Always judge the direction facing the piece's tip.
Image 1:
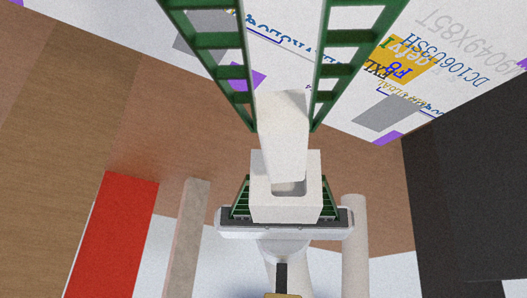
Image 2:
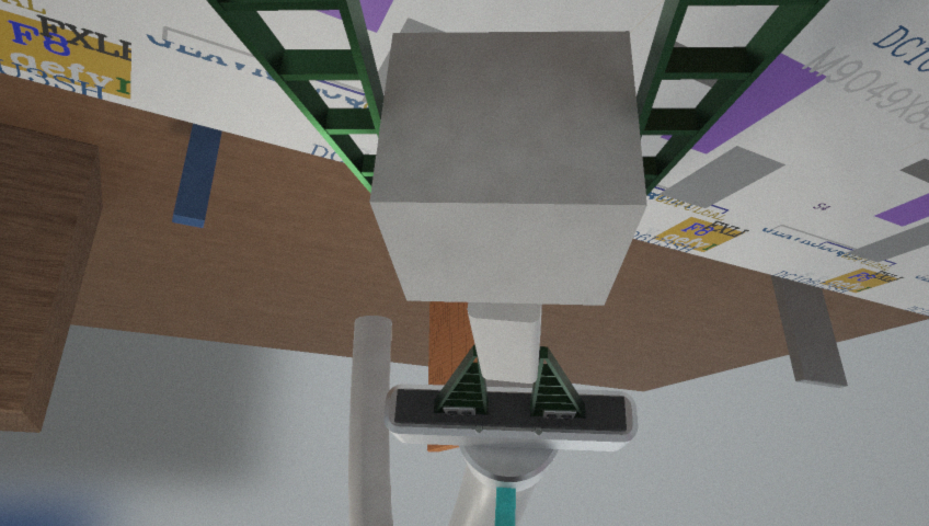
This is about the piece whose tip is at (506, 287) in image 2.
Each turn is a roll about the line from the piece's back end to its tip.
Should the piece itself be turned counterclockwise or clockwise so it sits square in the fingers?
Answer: Counterclockwise
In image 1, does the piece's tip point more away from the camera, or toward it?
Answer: Away
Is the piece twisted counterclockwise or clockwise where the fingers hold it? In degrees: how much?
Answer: Clockwise, 5°
